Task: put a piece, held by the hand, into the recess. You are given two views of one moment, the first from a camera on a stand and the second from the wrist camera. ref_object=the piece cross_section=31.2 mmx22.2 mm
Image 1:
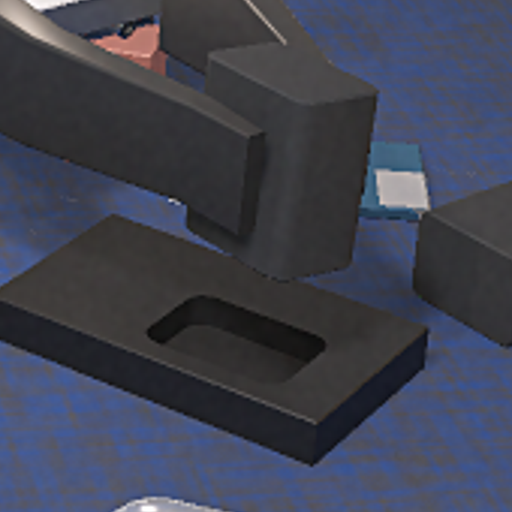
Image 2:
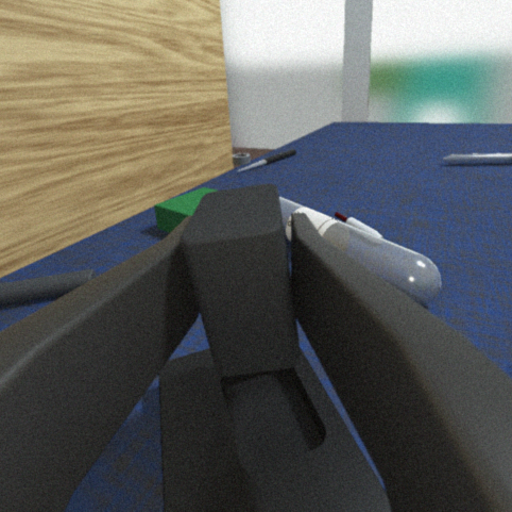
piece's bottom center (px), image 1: (266, 246)
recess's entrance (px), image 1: (236, 338)
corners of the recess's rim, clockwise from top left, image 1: (137, 335), (198, 291), (334, 341), (276, 389)
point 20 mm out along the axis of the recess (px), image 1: (243, 254)
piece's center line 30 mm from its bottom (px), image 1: (287, 109)
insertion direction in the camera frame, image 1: [-0.04, 0.92, 0.38]
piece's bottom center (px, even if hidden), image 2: (259, 327)
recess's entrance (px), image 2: (268, 403)
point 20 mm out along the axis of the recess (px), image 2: (265, 350)
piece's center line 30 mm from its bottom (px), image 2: (241, 237)
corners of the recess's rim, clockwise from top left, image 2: (217, 373), (285, 351), (332, 441), (244, 480)
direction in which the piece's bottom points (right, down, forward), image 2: [0.14, 0.93, 0.35]
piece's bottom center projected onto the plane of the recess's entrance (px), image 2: (263, 389)
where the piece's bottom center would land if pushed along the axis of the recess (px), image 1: (257, 346)

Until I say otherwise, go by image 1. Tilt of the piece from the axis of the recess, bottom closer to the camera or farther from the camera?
closer

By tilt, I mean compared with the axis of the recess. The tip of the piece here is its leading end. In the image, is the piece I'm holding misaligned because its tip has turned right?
No

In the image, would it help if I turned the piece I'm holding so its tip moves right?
Yes

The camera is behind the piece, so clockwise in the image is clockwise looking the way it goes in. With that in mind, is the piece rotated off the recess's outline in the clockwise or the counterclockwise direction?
It's rotated off in the clockwise direction.

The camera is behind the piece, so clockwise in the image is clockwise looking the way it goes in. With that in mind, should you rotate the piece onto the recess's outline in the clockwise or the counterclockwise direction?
Rotate it in the counterclockwise direction.

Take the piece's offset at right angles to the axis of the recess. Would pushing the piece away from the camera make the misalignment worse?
No

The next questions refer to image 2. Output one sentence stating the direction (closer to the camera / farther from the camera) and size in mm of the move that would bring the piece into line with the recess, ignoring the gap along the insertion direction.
Move it 5 mm closer to the camera.

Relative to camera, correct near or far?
Near
